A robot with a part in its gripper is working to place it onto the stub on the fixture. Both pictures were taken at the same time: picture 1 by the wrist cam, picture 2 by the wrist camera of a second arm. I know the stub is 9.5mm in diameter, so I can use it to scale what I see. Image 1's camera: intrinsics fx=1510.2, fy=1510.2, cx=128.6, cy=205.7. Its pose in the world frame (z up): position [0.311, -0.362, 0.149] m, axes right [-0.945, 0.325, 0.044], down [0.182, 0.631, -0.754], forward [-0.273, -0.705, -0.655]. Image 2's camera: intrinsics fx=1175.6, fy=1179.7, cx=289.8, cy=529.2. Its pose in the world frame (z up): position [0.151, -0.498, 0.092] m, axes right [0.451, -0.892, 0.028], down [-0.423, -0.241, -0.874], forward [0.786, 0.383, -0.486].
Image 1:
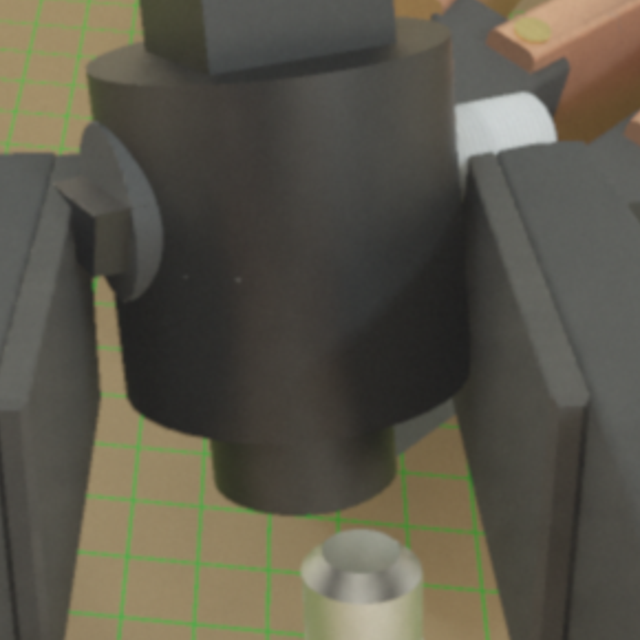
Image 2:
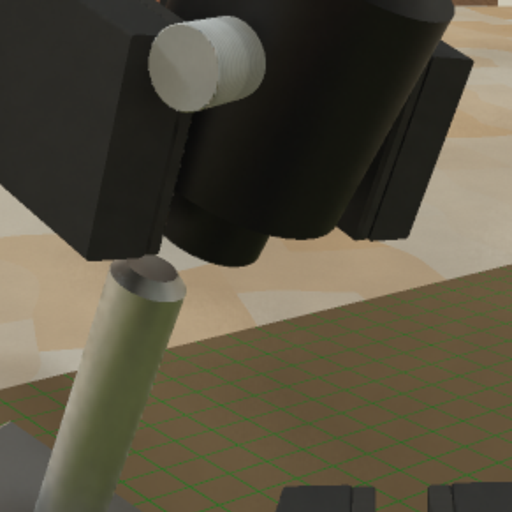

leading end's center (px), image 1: [305, 475]
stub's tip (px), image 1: [360, 551]
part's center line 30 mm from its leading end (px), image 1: [270, 103]
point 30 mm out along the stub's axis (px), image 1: [349, 195]
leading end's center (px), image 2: [203, 229]
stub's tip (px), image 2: [152, 267]
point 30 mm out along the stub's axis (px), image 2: [236, 17]
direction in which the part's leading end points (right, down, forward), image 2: [-0.44, 0.66, 0.61]
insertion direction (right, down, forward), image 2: [-0.36, 0.72, 0.59]
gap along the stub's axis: 6.1 mm
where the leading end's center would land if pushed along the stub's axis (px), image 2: [187, 273]
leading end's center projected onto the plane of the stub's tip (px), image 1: [308, 541]

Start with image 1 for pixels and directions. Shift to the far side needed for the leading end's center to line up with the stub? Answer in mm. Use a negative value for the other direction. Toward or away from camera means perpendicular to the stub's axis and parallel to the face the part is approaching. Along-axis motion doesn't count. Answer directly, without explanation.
-1.5

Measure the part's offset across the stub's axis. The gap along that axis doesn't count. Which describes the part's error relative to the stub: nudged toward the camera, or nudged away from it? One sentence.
It's nudged away from the camera.

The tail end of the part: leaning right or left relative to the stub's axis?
left

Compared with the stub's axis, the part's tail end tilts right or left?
left

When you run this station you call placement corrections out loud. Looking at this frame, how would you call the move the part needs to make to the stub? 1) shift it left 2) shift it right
2

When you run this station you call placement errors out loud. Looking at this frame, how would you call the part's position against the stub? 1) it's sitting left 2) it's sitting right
1

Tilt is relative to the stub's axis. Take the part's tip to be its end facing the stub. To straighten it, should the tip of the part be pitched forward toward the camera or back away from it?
The tip should be pitched back away from the camera.

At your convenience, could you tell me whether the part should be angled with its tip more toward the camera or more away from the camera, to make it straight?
Away
